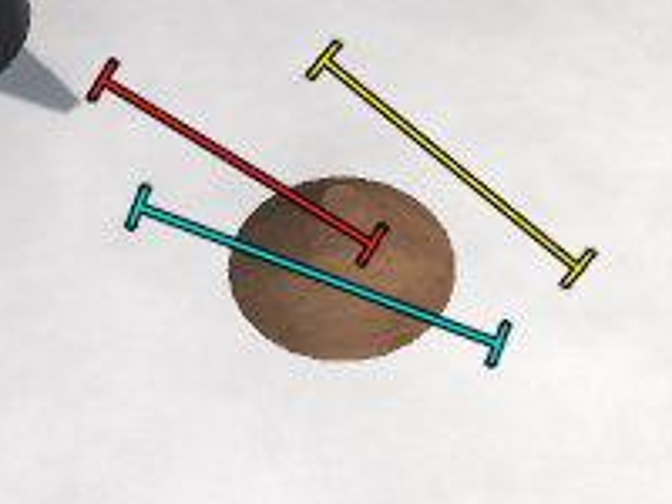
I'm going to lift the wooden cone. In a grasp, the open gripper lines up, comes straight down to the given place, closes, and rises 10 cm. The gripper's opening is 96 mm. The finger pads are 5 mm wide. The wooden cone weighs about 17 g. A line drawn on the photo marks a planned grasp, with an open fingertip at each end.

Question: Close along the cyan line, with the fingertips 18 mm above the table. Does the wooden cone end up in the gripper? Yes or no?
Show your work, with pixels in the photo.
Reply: Open fingertips: [138, 206] and [498, 344]
Way in: clear.
Between the pads: nothing. They close 3 mm short of it.
Answer: No
